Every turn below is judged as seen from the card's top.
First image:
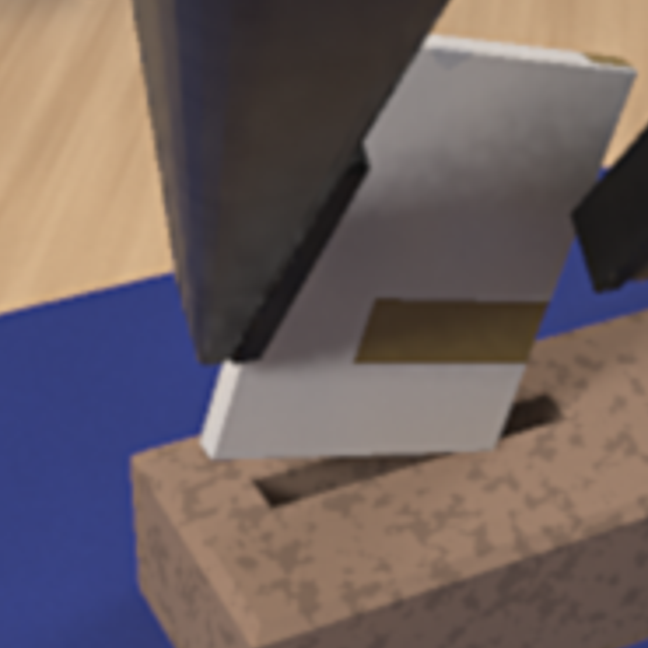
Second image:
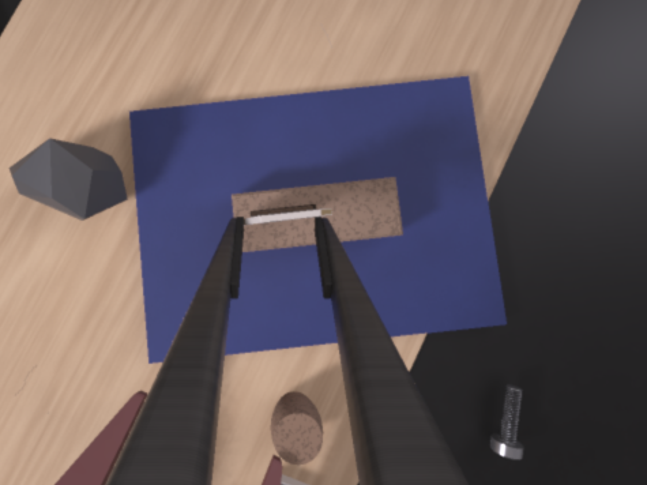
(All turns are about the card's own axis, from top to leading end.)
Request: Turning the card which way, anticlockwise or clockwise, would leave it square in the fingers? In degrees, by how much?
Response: clockwise, 6.8°
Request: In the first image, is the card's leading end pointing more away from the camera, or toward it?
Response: away
